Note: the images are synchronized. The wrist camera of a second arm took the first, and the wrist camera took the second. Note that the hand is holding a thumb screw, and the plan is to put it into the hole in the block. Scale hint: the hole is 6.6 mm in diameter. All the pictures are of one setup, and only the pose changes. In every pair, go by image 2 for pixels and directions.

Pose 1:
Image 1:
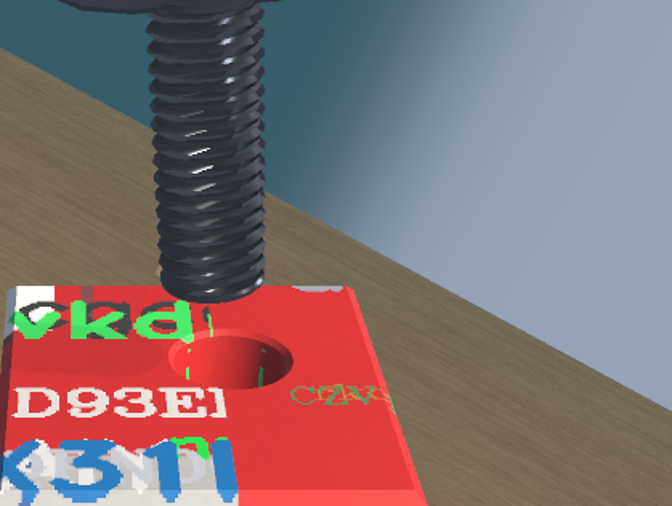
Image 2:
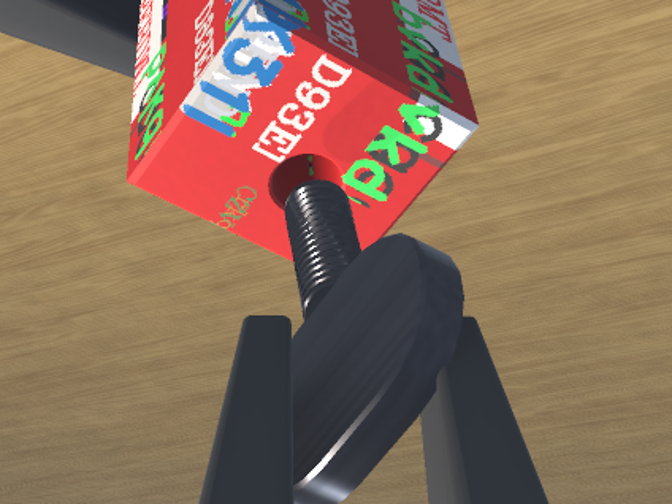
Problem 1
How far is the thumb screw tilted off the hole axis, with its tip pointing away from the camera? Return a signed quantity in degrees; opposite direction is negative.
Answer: 4

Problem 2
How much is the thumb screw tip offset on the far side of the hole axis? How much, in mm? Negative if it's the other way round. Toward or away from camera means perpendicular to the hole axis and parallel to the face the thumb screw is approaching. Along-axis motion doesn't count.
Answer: -1
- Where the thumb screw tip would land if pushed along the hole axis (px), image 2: (313, 173)
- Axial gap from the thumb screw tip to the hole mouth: 5 mm

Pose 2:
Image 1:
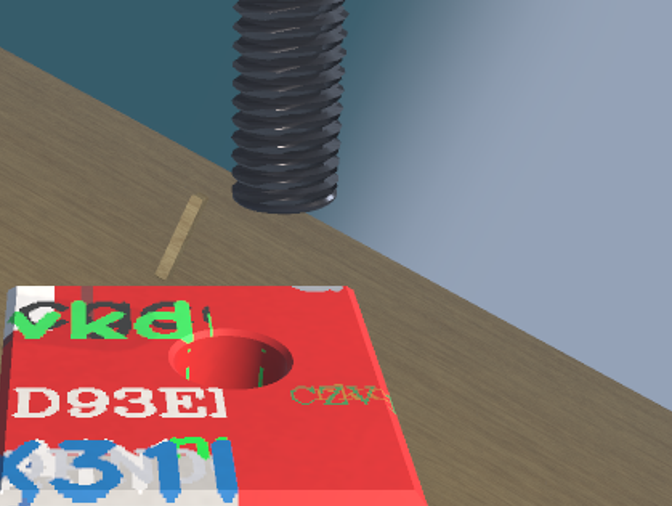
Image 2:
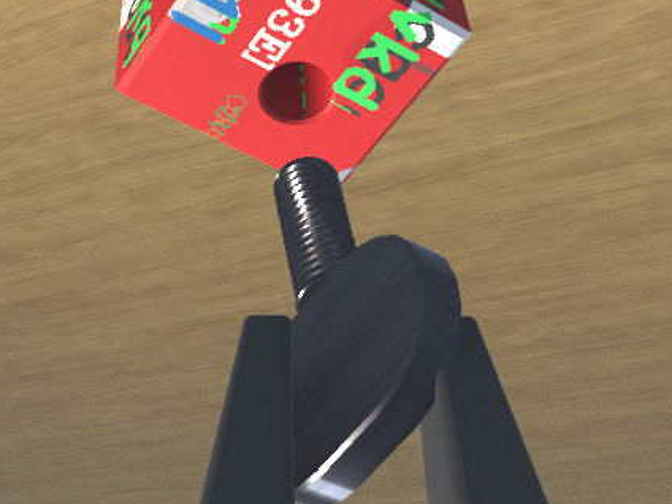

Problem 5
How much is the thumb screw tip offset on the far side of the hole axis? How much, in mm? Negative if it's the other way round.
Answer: 3
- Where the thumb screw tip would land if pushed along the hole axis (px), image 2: (300, 121)
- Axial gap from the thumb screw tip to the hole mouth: 9 mm

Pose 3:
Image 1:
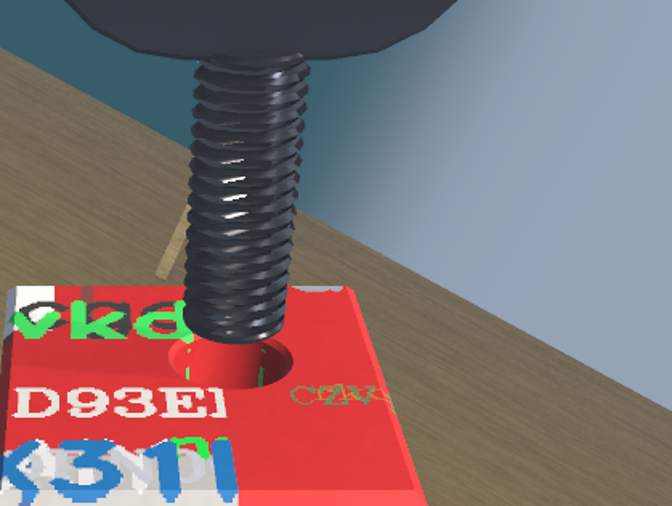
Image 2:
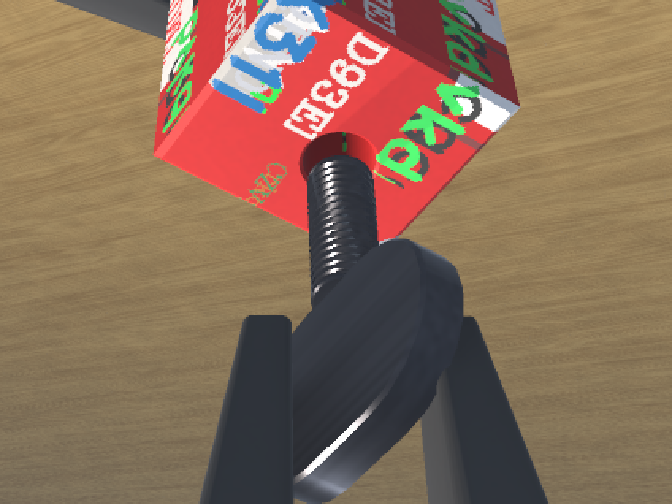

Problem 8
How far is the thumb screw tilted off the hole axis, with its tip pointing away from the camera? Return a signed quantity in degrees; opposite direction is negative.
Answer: 0

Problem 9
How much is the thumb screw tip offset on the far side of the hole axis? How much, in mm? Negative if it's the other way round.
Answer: 0
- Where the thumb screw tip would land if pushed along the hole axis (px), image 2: (339, 163)
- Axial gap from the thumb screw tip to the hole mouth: 2 mm

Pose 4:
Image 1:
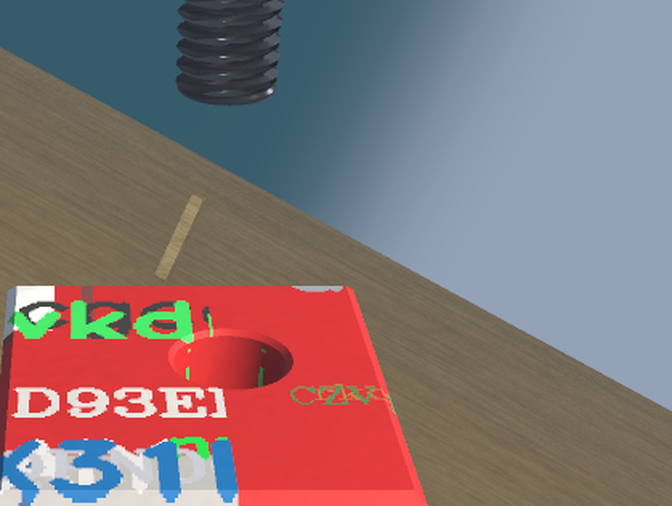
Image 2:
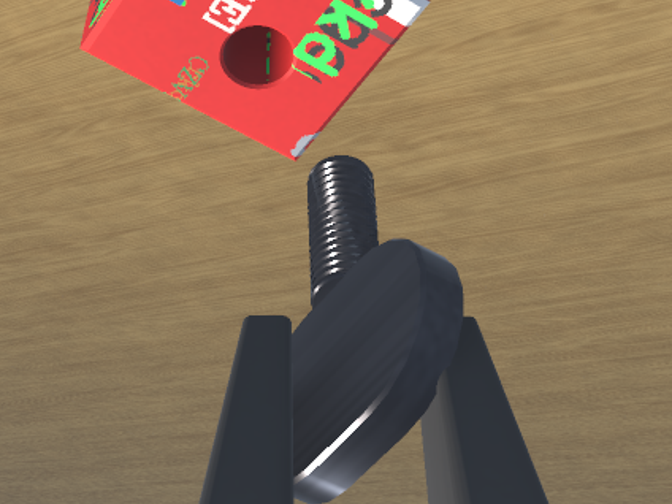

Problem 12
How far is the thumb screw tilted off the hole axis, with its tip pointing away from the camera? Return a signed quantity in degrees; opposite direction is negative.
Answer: 0

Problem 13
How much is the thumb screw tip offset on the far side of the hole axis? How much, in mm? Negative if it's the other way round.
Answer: 5
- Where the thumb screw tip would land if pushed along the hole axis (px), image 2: (337, 97)
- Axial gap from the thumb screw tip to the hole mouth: 13 mm

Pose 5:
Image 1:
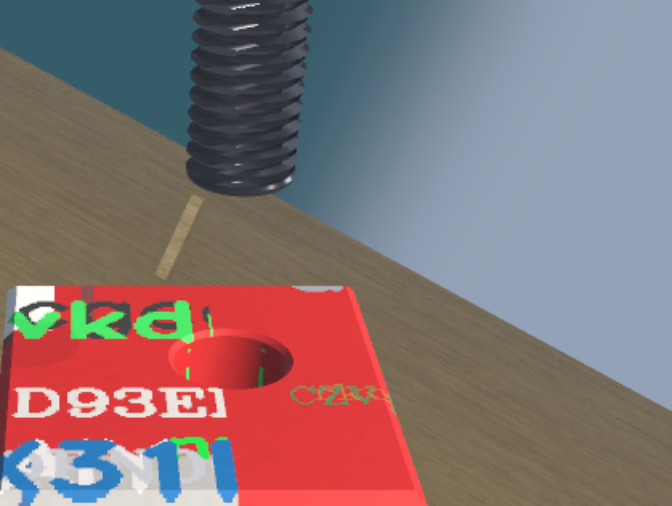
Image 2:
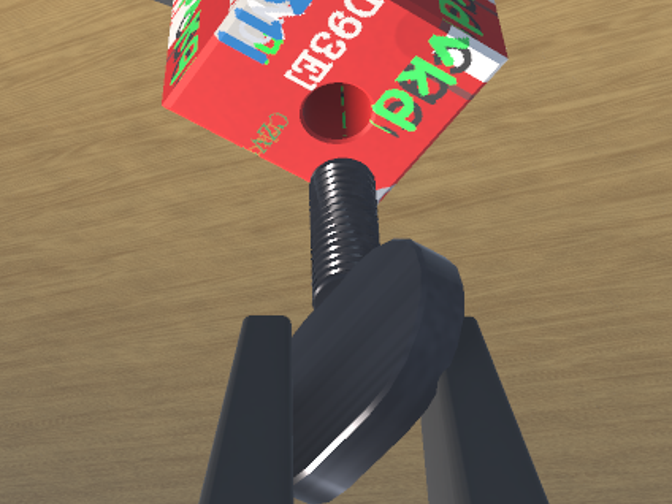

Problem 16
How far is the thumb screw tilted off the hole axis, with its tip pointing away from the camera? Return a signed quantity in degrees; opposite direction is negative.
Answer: 0

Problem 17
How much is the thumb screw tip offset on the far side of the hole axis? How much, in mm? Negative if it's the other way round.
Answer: 0
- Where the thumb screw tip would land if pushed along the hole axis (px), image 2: (337, 111)
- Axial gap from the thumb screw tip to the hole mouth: 11 mm

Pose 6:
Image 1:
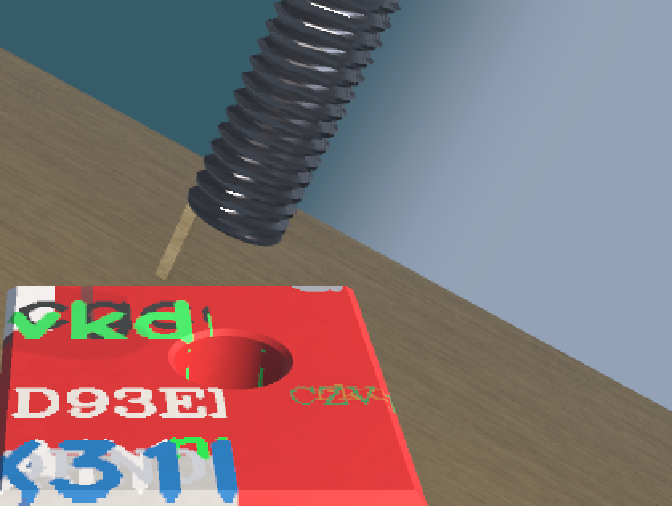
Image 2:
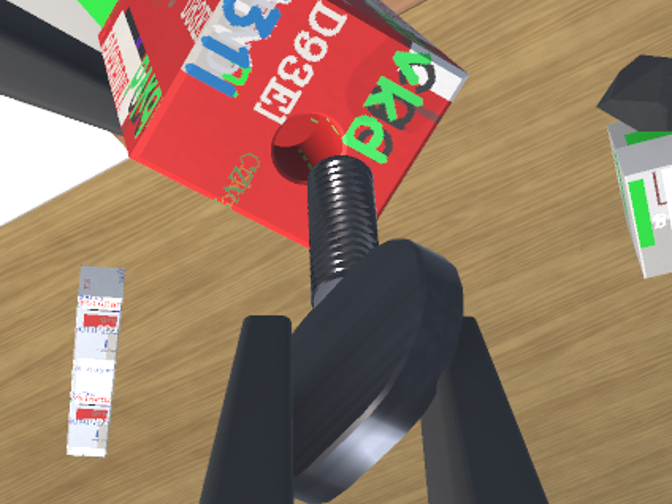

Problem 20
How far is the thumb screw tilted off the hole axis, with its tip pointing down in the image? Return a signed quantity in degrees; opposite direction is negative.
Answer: -19

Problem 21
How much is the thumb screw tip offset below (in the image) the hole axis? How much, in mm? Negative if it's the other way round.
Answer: 0
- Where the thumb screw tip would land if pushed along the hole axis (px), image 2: (321, 152)
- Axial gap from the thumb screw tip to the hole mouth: 8 mm
